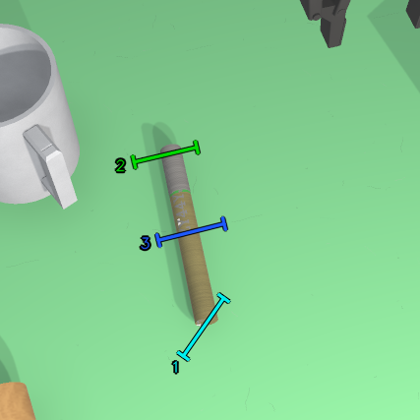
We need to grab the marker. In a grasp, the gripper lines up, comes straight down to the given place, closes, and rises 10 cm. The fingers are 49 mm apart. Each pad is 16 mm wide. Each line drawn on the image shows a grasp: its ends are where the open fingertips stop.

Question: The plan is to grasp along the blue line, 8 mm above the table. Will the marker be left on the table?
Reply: No
